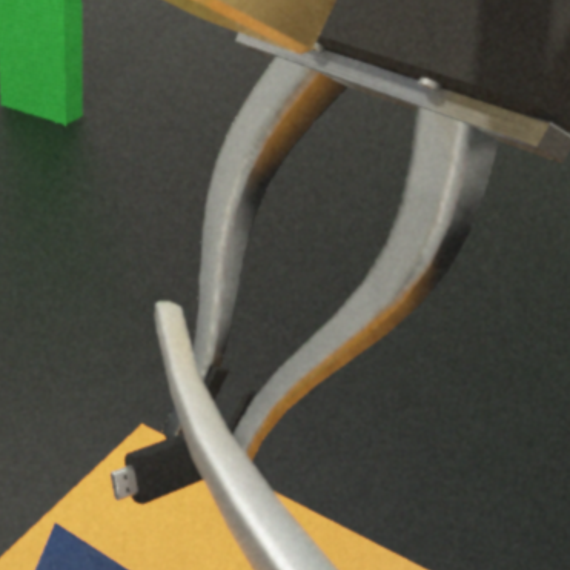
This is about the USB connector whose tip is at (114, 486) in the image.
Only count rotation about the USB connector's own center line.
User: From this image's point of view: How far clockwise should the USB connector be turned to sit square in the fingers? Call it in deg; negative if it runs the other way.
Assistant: +32
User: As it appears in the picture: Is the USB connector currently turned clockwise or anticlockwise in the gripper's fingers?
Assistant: anticlockwise
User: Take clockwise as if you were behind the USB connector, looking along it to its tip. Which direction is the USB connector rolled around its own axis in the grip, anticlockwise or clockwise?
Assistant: clockwise
